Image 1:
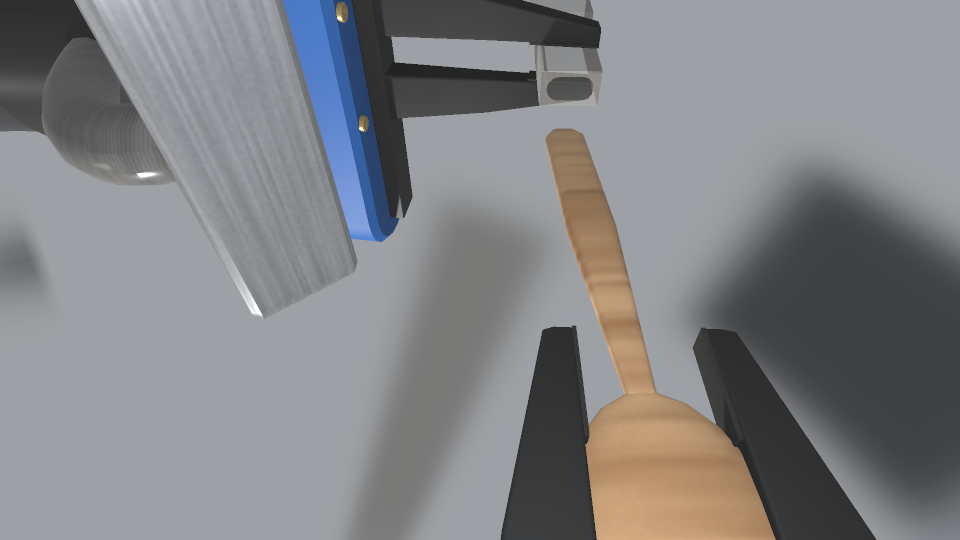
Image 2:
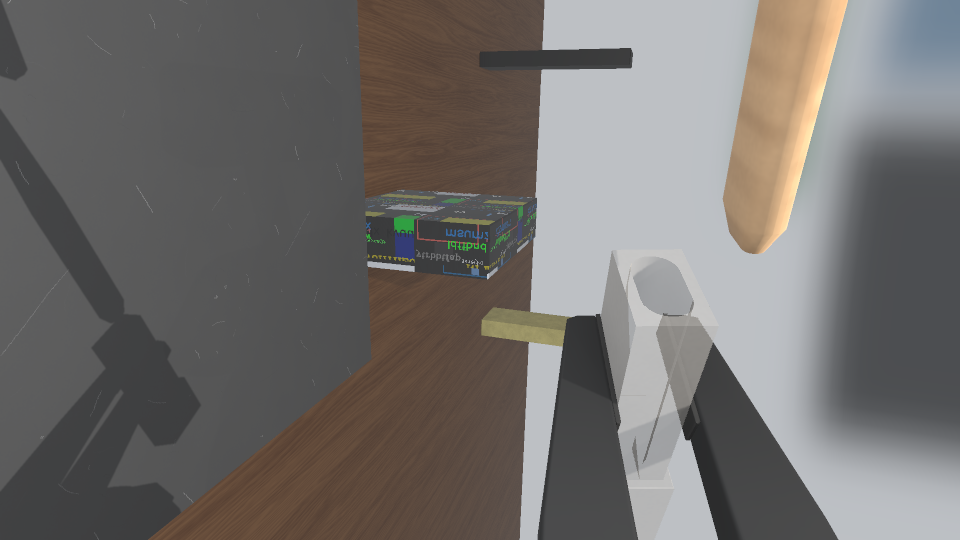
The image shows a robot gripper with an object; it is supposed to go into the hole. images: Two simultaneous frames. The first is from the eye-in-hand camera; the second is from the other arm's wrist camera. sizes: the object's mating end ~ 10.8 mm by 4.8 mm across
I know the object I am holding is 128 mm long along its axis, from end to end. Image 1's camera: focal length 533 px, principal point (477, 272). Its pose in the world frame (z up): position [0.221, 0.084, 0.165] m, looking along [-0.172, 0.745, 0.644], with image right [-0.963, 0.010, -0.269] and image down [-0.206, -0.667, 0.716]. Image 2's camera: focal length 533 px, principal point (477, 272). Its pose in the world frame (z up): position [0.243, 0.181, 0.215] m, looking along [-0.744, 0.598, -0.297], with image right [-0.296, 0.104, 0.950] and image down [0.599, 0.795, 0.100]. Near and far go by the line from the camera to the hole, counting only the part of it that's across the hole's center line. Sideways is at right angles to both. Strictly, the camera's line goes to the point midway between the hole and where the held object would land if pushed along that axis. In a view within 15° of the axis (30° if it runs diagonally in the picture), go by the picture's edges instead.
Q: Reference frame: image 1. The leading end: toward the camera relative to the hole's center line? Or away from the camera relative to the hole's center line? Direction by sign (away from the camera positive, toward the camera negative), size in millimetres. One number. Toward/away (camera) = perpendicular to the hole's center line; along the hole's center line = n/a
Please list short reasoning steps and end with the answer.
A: Image 1: leading end at (562, 133), hole at (570, 88)
Image 2: leading end at (746, 239), hole at (660, 284)
Let g be the gap along the axis, d the offset away from image 1's camera, and s the offset to the right in image 1
s ≈ -3.9 mm
In image 1 it looks 11.0 mm out along the axis: 0.48 g + 0.88 d + 0.02 s = 11.0
In image 2 it looks 7.9 mm out along the axis: 0.79 g + 0.36 d + 0.49 s = 7.9
Solving: g = 8.9 mm, d = 7.7 mm
Final answer: 7.7
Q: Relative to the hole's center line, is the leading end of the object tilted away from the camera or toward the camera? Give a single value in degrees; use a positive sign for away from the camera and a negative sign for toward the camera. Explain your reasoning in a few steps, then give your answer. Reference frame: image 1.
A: If it were straight, the object would be seen about 33° from end-on
It's seen about 29° from end-on
Its tail end leans 33 - 29 = 4° toward the camera, so its leading end points away from the camera
Final answer: 4
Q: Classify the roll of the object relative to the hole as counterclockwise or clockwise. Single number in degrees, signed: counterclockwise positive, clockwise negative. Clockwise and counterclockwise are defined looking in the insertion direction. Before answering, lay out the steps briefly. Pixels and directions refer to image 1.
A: Across its leading end, its midline runs from (551, 133) to (574, 132)
Matched to the hole, that would run from (551, 133) to (574, 132)
So it's rolled about 0°
Final answer: 0
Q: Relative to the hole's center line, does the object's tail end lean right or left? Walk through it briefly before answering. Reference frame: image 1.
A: Leading end at (562, 133)
50 mm back along its center line: (596, 247)
If it were straight, that would be at (580, 261)
The difference has a component of 18.2 px right
At about 4.84 px/mm, that's 18.2 / 4.84 = 3.8 mm
Its tail end leans asin(3.8 / 50) = 4° that way, so its leading end points left
Final answer: right
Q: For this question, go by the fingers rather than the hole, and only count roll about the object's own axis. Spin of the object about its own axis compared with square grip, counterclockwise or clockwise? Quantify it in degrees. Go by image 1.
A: 0°
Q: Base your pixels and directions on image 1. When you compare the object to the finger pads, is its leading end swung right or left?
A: left
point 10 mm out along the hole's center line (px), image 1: (573, 107)
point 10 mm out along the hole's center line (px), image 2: (675, 223)
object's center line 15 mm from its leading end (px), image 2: (772, 123)
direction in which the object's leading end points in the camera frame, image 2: [0.10, 0.81, 0.57]
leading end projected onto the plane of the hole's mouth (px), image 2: (727, 292)
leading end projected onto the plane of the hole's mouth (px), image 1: (560, 116)
